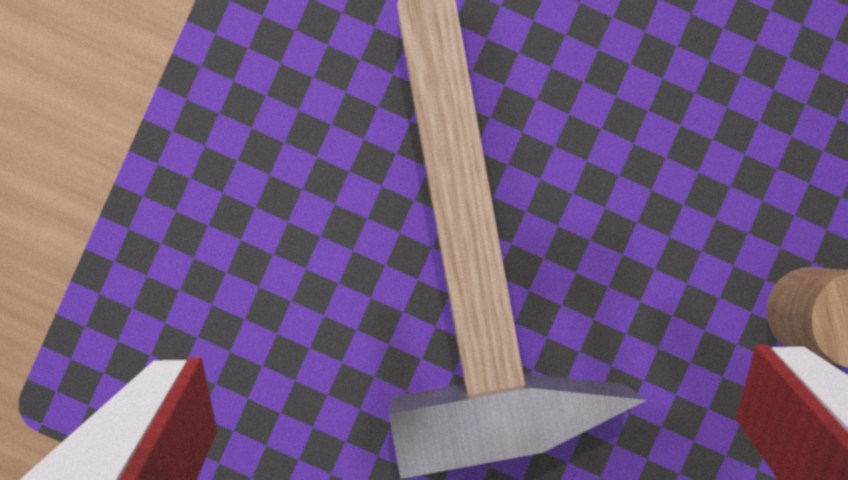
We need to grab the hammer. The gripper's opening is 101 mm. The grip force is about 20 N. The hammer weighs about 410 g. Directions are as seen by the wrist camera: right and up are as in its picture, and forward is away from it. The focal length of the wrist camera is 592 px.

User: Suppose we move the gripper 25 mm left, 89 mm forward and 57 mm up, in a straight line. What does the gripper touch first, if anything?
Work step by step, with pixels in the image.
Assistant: Path of the gripper's tip: [478, 388] to [381, 155]
Height above the table: 137 mm to 48 mm
Nothing is in the way.
Answer: Nothing

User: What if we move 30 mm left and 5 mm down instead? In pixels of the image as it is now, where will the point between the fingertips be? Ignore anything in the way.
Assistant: [320, 413]

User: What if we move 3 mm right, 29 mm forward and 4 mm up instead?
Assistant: [480, 342]

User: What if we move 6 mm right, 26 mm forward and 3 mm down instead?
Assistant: [495, 374]

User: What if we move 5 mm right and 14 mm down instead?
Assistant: [506, 459]

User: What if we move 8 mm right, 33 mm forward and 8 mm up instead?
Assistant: [500, 321]

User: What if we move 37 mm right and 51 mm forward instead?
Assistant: [595, 342]

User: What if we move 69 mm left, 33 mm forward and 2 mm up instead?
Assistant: [182, 348]
